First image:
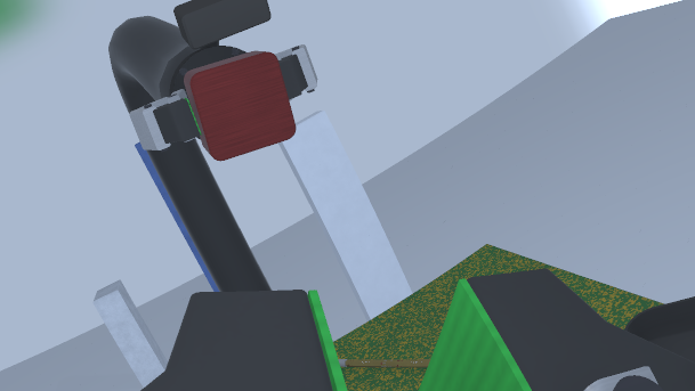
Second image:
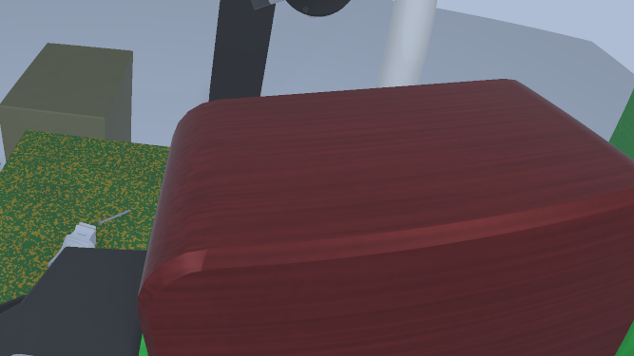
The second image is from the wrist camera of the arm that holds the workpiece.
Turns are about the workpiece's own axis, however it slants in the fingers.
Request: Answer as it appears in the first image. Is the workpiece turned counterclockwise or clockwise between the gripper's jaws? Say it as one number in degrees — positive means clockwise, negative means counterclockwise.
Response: +4
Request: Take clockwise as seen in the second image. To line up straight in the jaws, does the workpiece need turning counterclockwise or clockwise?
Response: Clockwise
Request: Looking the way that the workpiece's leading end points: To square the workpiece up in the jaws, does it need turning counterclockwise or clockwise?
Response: Clockwise
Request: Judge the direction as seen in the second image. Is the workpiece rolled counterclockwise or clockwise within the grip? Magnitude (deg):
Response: 4° counterclockwise
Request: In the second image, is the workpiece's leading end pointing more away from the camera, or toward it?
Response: Away
